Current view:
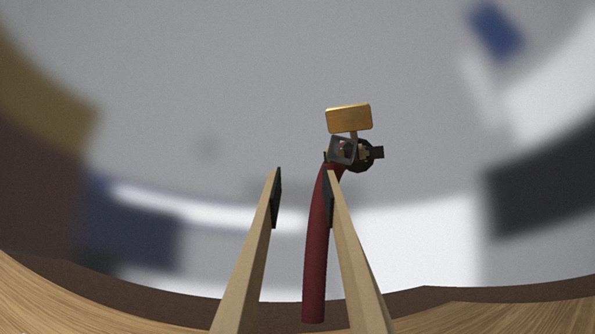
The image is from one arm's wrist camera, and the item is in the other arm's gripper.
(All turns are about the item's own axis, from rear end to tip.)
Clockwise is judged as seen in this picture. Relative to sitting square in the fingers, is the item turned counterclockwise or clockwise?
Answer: Clockwise

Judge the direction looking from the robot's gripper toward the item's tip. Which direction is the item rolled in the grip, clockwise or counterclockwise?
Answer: Counterclockwise

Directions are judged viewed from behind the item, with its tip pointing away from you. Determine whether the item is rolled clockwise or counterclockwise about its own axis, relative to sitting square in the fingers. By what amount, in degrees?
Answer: 20° counterclockwise
